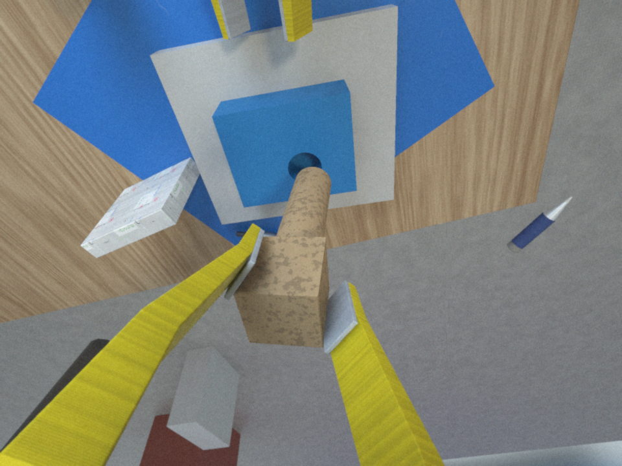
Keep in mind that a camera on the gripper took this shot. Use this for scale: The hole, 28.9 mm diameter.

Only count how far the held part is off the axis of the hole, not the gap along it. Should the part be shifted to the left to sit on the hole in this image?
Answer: Yes
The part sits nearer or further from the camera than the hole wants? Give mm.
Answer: Nearer, 4.0 mm.
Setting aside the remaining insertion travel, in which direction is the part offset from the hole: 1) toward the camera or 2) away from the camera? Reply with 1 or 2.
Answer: 1
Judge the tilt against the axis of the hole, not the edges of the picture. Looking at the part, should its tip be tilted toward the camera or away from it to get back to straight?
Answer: toward
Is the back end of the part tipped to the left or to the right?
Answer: left
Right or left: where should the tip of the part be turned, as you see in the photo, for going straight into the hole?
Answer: left
